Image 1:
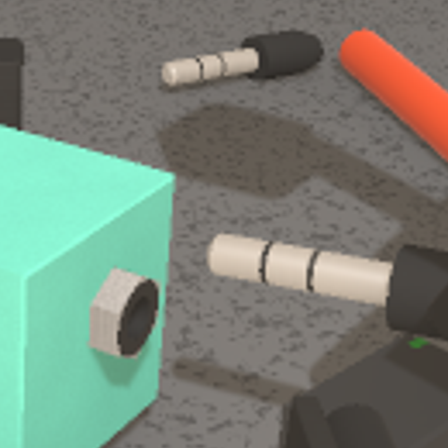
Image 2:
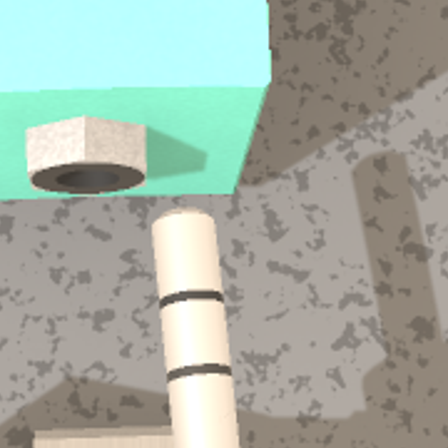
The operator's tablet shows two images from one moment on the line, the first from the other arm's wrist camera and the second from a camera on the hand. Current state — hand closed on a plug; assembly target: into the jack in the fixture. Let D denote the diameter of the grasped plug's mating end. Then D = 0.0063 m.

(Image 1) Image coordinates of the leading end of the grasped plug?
(212, 252)
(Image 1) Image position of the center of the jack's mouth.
(138, 318)
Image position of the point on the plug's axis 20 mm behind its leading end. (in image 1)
(335, 274)
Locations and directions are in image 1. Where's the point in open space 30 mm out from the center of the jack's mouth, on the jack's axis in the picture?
(314, 380)
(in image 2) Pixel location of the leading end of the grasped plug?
(182, 215)
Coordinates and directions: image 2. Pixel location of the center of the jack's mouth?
(87, 178)
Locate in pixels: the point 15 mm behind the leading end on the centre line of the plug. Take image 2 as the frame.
(197, 356)
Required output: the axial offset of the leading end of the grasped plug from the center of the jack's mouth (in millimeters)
6.9
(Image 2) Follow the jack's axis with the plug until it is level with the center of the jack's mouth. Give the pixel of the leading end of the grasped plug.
(180, 151)
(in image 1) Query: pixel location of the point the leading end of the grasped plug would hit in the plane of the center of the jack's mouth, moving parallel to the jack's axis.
(173, 240)
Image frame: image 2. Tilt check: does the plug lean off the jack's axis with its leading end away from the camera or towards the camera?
away
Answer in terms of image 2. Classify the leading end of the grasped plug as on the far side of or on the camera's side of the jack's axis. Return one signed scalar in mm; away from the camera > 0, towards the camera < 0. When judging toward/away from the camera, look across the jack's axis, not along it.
-9.5
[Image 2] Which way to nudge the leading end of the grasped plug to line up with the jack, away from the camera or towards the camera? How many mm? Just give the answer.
9.5 mm away
